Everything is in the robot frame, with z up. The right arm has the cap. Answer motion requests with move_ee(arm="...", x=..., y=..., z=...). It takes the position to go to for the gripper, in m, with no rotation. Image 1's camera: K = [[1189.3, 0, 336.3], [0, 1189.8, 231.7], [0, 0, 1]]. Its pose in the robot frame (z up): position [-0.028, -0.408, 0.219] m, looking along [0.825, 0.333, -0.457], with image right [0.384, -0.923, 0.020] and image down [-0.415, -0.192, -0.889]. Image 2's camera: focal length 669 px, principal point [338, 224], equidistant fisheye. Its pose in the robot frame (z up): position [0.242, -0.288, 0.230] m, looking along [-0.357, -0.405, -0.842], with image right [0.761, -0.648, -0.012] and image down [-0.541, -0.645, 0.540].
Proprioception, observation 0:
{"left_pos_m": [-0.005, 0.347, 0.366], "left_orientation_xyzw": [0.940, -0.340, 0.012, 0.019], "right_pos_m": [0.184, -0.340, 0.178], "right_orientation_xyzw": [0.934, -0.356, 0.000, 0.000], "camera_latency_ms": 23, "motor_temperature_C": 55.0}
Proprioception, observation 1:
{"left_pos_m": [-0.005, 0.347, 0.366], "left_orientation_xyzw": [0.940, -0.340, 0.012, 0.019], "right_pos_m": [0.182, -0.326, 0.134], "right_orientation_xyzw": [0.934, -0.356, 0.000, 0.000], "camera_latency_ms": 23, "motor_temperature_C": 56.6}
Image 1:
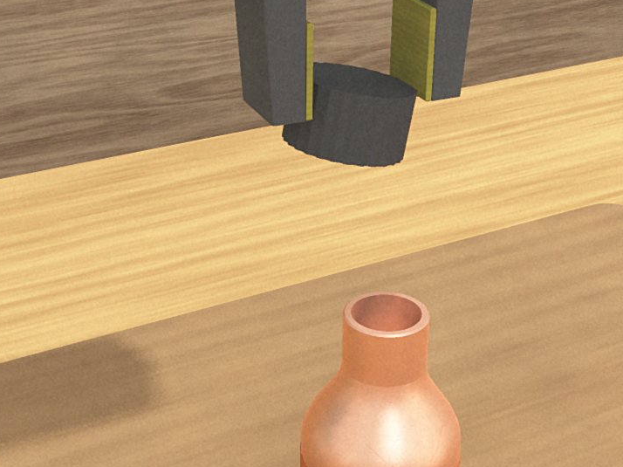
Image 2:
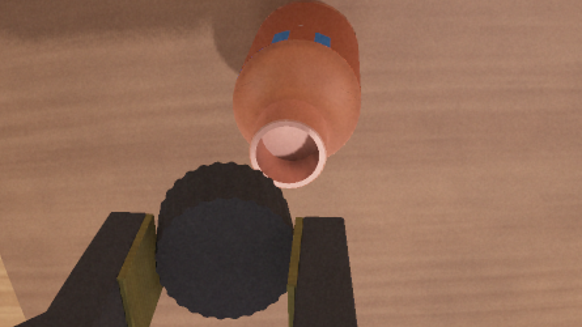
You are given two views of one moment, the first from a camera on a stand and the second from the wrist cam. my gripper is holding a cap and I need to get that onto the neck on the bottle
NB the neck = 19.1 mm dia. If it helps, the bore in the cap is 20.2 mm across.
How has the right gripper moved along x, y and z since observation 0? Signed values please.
[-0.002, 0.014, -0.044]
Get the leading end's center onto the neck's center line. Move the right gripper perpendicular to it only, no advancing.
move_ee(arm="right", x=0.185, y=-0.336, z=0.134)
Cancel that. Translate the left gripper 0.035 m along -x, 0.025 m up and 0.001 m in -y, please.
move_ee(arm="left", x=-0.040, y=0.346, z=0.391)
